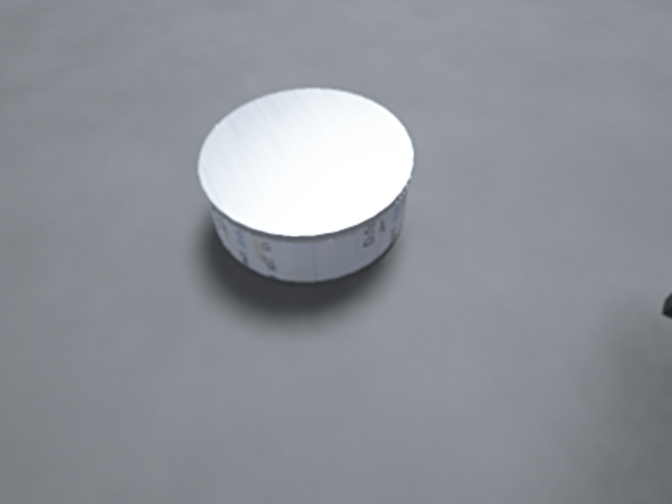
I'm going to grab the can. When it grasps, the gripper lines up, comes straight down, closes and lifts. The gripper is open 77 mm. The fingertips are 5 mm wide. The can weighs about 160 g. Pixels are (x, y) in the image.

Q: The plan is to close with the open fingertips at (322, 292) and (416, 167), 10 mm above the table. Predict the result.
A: It slips out as the fingers close.
